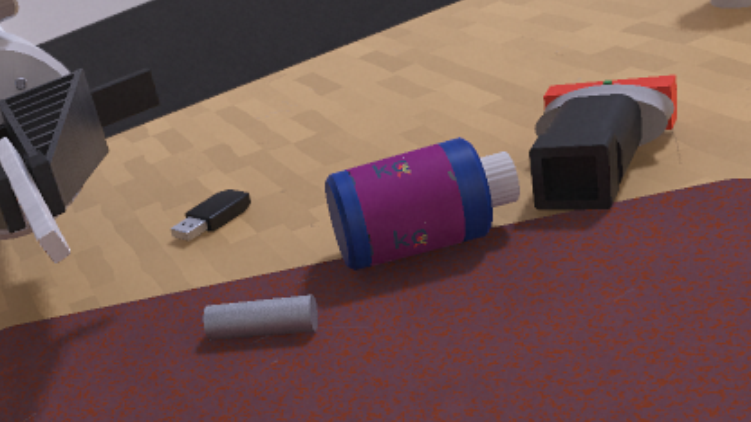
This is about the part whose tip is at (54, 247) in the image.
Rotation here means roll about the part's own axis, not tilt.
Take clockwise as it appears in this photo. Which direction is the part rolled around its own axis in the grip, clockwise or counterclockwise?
Counterclockwise

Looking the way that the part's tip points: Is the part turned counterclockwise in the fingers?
No

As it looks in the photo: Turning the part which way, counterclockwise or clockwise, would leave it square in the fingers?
Clockwise

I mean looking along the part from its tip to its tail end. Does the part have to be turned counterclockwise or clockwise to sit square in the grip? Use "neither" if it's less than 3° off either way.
Clockwise
